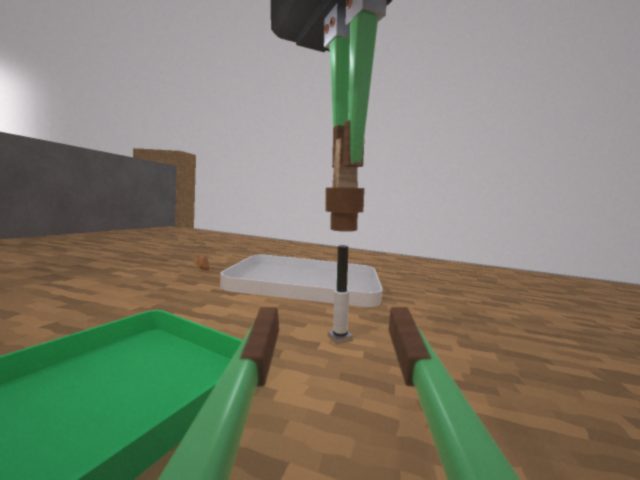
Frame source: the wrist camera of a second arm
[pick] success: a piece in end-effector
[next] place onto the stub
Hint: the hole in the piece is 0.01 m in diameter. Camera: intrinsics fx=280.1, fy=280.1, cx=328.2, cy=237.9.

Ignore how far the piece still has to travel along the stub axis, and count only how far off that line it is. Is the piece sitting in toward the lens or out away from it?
in

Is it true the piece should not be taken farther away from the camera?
No

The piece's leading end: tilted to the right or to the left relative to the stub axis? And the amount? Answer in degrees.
0 degrees

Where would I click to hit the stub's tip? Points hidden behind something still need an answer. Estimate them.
(343, 246)

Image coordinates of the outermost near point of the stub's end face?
(343, 247)

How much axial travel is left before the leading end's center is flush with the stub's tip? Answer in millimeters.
22 mm

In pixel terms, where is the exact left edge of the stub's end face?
(337, 245)

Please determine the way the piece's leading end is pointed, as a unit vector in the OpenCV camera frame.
[-0.02, 0.99, 0.17]

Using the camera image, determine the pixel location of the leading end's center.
(343, 229)

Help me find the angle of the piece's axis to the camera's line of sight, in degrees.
82 degrees
